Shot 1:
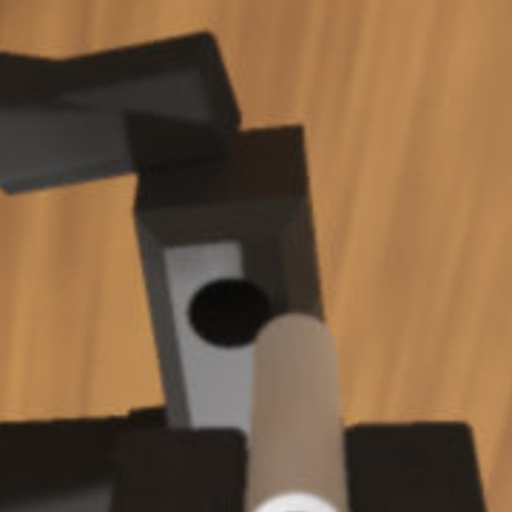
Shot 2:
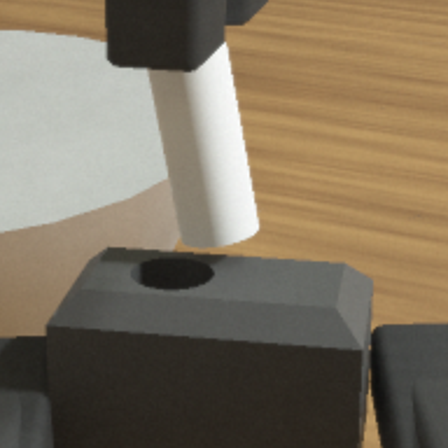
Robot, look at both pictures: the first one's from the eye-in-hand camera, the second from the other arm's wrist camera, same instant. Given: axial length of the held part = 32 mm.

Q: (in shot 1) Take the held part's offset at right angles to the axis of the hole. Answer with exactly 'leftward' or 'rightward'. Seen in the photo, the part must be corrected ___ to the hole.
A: leftward

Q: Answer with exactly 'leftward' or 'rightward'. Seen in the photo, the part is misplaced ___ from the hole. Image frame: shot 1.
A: rightward

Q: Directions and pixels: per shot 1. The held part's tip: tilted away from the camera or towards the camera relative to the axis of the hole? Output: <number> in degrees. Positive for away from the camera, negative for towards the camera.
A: +11

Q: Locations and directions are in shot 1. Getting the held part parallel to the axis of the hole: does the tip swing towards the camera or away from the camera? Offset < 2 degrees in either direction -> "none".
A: towards

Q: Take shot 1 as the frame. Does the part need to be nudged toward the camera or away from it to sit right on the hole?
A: Toward it

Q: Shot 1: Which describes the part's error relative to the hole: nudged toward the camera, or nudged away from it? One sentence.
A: It's nudged away from the camera.
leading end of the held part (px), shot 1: [295, 352]
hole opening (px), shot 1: [229, 313]
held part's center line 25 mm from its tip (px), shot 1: [296, 491]
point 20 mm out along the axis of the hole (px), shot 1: [224, 457]
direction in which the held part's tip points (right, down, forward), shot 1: [0.00, -0.32, 0.95]
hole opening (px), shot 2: [172, 273]
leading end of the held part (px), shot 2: [219, 233]
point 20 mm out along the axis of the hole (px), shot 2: [171, 50]
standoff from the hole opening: 2.0 mm
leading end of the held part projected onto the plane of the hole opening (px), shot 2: [219, 253]
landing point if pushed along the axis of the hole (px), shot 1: [295, 340]

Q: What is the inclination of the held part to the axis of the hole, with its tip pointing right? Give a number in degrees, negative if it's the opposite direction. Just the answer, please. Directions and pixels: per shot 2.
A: +11

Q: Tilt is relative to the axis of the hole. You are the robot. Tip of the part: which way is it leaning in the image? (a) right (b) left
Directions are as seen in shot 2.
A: a
